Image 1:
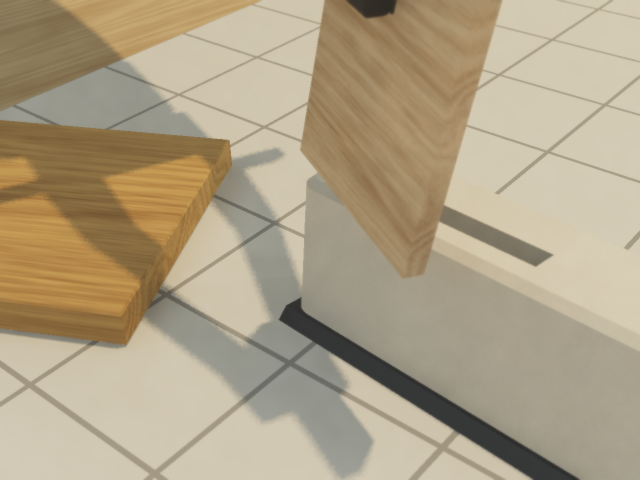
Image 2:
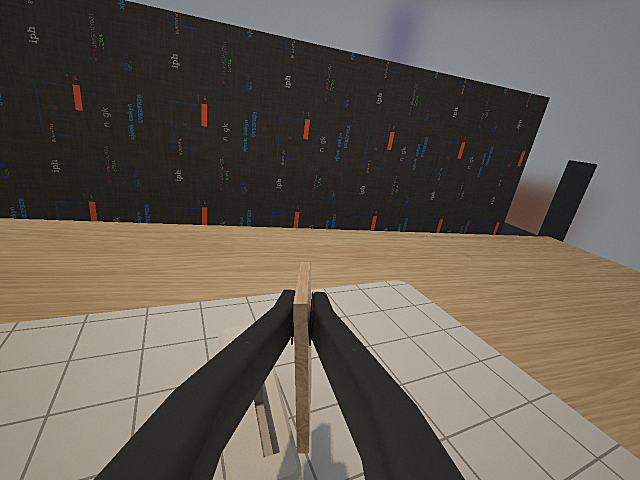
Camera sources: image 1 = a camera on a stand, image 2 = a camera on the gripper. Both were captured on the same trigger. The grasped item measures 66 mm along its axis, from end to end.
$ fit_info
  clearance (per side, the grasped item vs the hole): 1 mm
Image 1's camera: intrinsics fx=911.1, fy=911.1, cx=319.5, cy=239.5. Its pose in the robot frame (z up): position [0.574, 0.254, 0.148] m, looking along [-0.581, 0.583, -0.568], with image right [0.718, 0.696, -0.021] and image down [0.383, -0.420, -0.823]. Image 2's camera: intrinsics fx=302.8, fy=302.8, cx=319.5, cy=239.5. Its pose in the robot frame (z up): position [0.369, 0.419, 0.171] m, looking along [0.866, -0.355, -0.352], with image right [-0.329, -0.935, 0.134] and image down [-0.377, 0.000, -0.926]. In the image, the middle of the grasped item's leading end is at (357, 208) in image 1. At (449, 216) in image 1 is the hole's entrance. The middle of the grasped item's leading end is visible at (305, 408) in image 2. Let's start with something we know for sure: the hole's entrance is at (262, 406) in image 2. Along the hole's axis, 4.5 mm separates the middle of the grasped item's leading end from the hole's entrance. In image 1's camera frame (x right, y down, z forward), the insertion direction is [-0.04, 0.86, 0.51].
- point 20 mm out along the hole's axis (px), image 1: (460, 132)
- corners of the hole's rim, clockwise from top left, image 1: (356, 183), (376, 174), (554, 254), (535, 267)
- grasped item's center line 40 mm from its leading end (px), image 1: (395, 32)
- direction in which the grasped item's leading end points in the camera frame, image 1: [-0.15, 0.79, 0.60]
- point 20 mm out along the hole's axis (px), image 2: (261, 375)
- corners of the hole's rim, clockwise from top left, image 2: (249, 370), (261, 367), (280, 452), (263, 457)
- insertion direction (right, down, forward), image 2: [-0.05, 0.92, 0.38]
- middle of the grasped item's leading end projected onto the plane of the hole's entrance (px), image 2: (305, 414)
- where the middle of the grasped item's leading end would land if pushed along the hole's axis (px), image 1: (355, 226)

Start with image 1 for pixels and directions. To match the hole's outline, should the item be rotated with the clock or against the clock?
against

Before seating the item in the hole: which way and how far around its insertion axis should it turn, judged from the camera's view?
counterclockwise 19.1°

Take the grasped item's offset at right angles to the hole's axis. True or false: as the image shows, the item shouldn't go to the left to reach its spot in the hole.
True

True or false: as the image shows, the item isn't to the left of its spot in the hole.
False

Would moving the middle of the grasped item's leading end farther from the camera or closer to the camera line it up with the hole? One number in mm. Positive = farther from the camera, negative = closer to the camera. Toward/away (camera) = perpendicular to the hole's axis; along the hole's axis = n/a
+8.6

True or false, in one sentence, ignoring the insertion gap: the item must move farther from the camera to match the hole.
True, it must move farther from the camera.

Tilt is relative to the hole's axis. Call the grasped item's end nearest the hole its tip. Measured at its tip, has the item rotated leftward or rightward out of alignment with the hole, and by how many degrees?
Leftward, 6.9°

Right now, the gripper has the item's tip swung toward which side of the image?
Left

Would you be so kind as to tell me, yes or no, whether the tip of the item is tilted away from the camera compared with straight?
Yes

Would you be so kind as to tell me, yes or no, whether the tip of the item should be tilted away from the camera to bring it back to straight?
No

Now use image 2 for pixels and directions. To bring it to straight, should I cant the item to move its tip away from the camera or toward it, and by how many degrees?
Tip away from the camera, 8.7°
